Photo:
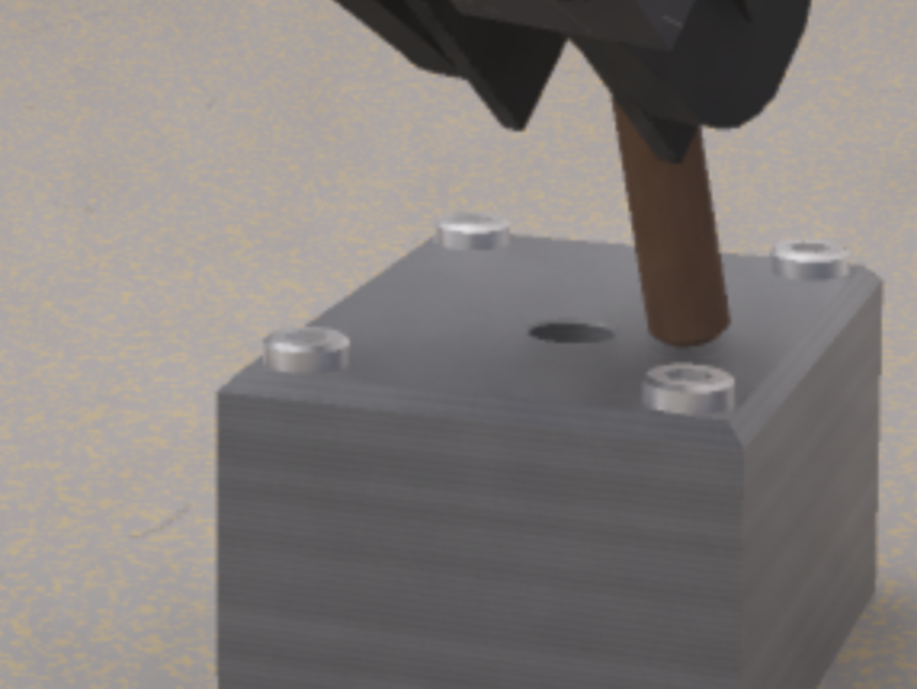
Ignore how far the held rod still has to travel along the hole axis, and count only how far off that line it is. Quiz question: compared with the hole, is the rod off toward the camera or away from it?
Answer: Toward it

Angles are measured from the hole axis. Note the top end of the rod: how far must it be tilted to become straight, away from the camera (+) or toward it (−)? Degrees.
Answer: 8°

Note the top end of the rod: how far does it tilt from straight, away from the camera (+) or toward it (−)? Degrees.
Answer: -8°

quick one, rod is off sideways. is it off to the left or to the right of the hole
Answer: to the right

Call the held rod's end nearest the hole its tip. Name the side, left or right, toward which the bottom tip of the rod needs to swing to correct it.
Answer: left

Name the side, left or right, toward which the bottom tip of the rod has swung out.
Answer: right

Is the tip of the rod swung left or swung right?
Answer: It's swung right.
